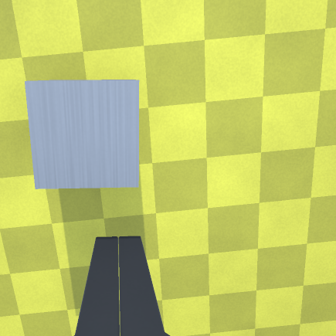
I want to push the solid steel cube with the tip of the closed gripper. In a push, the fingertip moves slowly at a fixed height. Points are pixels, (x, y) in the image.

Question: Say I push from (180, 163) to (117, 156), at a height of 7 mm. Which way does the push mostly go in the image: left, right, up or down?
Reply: left

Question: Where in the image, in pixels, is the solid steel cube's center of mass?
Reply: (89, 128)

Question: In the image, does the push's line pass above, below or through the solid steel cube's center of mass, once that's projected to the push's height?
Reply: Below it

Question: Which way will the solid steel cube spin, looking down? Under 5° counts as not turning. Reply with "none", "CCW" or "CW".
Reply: CW
